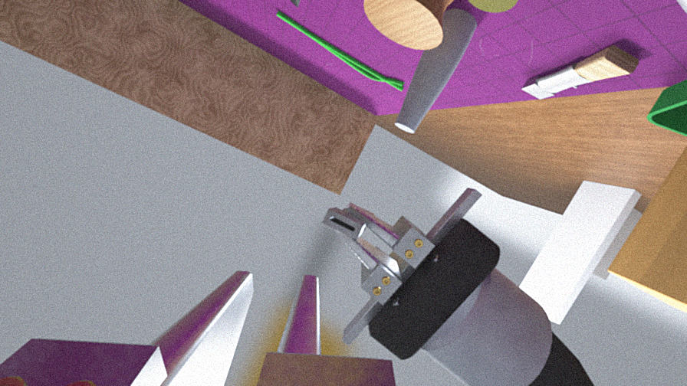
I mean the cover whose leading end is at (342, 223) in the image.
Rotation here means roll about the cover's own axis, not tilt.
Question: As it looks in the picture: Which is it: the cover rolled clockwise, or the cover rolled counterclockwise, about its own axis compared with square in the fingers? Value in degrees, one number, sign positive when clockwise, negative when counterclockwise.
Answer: -14.2
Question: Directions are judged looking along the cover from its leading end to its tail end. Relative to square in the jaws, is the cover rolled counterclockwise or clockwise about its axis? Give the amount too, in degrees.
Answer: Counterclockwise, 14.2°
